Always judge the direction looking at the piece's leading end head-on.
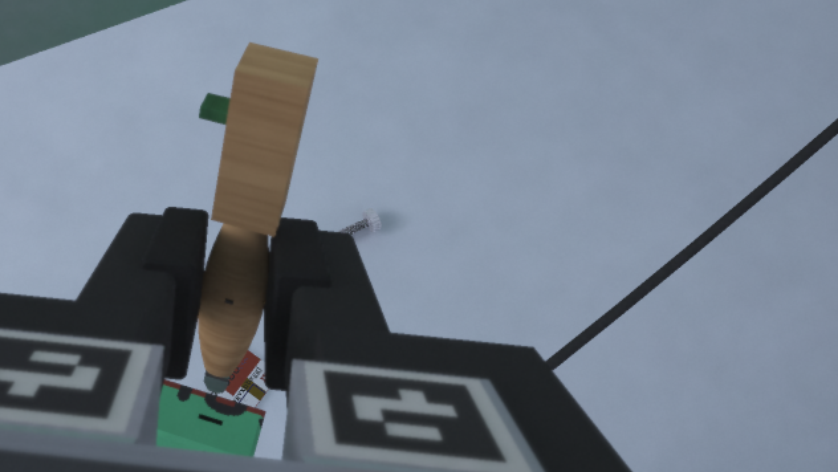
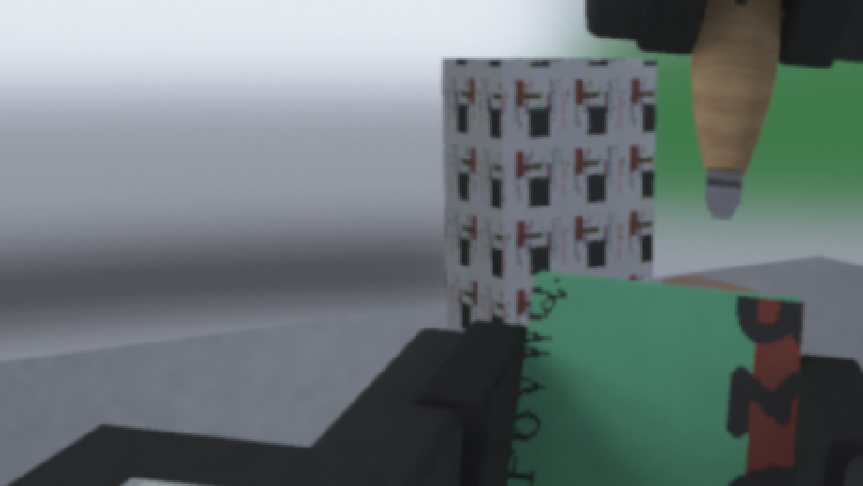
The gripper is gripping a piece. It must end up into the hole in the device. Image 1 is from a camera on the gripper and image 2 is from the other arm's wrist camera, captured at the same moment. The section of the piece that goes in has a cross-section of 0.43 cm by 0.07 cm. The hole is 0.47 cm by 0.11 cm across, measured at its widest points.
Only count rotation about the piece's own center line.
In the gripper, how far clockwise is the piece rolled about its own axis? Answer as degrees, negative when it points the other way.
-10
